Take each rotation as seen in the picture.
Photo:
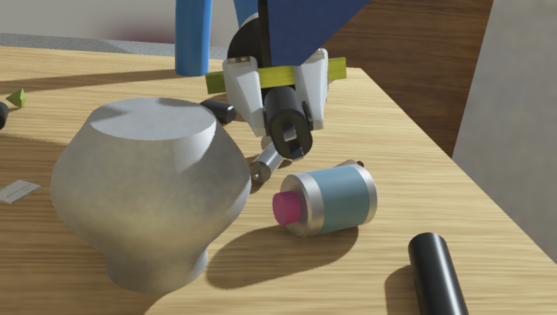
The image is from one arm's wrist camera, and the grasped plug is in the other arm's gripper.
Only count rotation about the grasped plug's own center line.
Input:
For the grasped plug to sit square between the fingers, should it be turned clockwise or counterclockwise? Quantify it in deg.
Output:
Clockwise, 14°

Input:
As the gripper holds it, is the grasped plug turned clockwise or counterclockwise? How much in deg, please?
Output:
Counterclockwise, 14°
